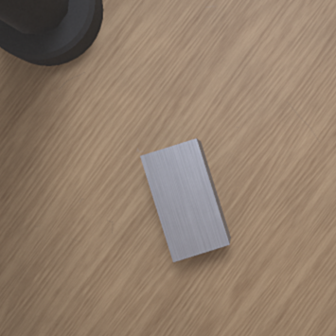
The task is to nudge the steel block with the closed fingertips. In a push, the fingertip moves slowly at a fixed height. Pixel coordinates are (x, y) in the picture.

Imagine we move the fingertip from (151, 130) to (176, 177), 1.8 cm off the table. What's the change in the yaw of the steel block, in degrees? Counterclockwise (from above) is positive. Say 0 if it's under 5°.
0
